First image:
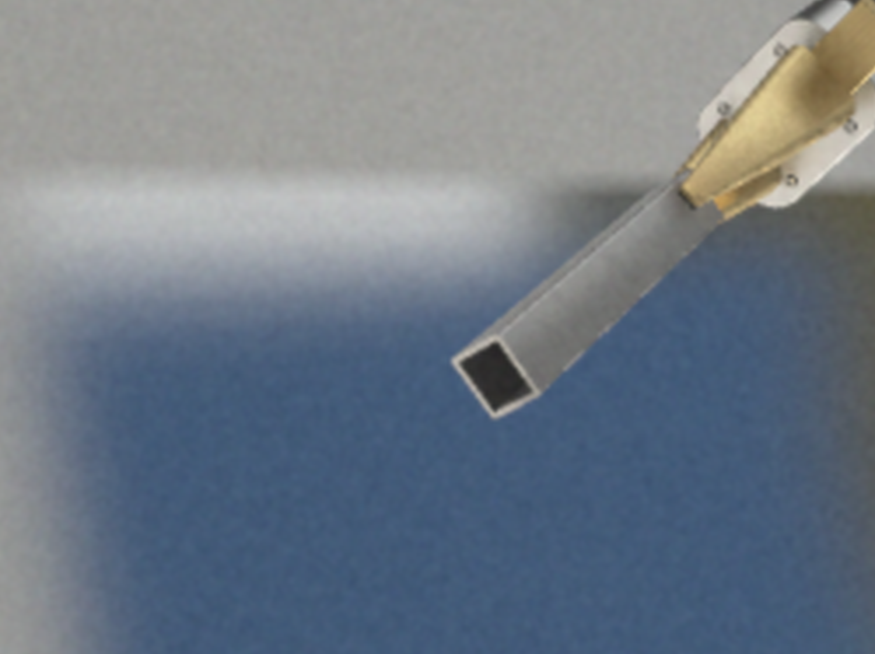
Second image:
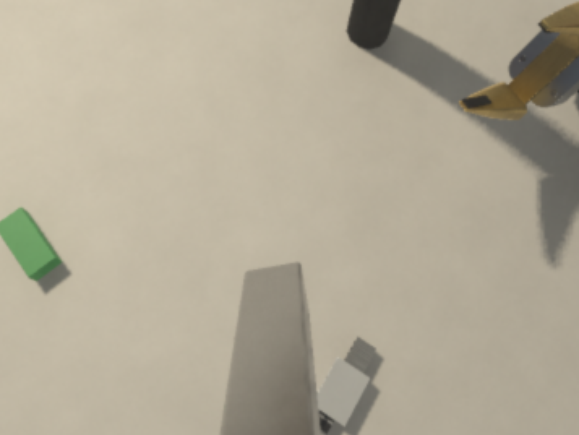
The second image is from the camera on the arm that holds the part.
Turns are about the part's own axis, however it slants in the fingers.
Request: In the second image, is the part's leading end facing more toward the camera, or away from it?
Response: Away
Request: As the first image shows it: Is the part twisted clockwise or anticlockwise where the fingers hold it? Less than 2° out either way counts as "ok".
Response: Clockwise
